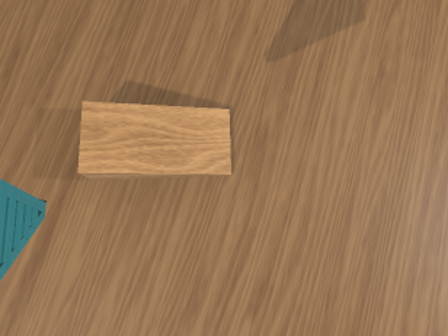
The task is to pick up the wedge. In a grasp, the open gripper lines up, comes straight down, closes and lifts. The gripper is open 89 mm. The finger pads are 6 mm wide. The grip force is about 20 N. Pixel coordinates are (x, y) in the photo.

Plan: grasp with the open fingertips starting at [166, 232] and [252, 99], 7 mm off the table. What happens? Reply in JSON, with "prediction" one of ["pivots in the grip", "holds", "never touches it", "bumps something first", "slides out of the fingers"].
{"prediction": "slides out of the fingers"}
